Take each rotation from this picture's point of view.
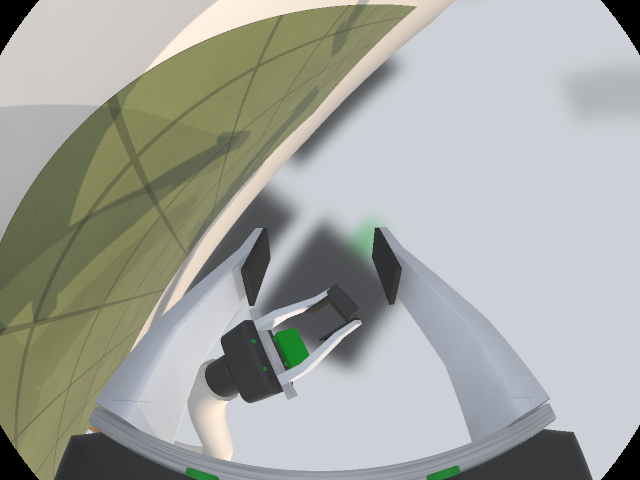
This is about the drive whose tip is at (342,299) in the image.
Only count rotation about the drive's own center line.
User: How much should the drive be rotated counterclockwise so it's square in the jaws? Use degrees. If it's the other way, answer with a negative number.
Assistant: -12
